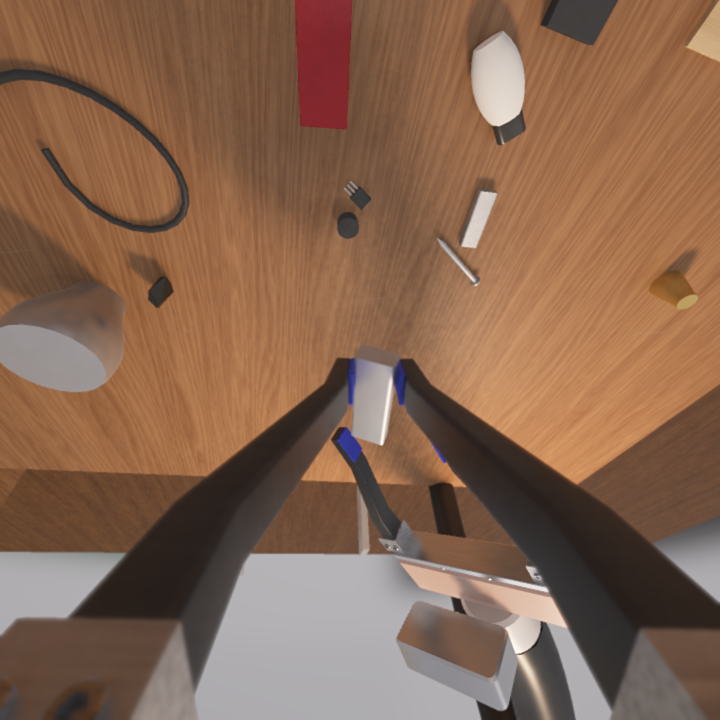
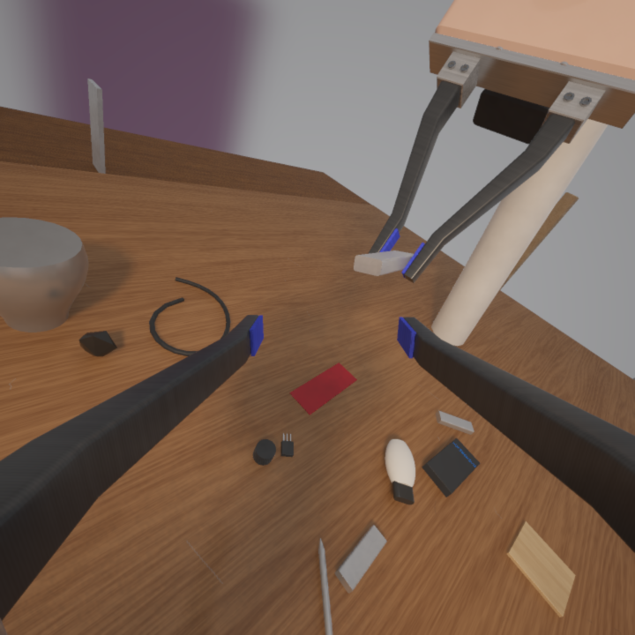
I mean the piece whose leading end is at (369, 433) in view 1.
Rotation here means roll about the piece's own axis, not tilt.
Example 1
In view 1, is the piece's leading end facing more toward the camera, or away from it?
away
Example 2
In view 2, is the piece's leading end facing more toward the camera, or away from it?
toward
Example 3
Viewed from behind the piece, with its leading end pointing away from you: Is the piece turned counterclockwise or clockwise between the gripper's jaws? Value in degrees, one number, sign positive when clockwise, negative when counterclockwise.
+18
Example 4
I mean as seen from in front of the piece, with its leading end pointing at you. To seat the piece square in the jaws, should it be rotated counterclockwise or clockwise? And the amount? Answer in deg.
18° clockwise
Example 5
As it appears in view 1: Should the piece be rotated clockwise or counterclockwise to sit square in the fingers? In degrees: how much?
18° counterclockwise
